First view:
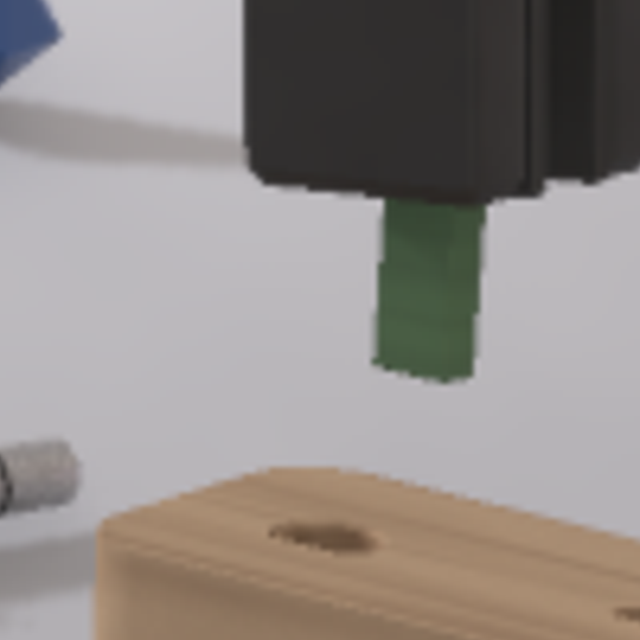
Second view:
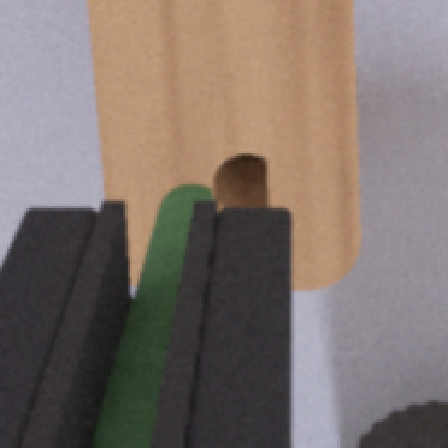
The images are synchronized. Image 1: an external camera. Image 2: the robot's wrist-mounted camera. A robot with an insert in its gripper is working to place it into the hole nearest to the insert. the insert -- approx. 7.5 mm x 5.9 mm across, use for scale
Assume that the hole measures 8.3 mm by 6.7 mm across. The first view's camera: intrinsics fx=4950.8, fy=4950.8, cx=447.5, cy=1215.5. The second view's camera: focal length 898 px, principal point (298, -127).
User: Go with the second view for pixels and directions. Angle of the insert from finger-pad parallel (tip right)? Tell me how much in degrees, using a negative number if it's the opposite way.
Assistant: 0
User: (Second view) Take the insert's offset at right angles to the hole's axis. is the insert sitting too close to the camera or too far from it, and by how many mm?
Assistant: too close to the camera, 3.1 mm
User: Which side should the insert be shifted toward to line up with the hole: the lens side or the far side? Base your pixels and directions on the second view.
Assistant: the far side
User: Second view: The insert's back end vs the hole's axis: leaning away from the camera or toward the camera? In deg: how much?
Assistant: 0 deg
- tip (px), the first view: (423, 370)
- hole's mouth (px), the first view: (328, 537)
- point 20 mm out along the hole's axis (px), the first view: (345, 270)
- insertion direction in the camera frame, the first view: [-0.07, 0.92, 0.40]
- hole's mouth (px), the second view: (246, 186)
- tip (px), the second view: (193, 215)
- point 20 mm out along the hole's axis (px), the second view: (234, 292)
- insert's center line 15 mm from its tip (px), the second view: (173, 308)
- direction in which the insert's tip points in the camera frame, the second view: [0.00, -0.19, 0.98]
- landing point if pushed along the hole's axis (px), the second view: (205, 156)
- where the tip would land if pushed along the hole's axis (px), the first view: (411, 537)
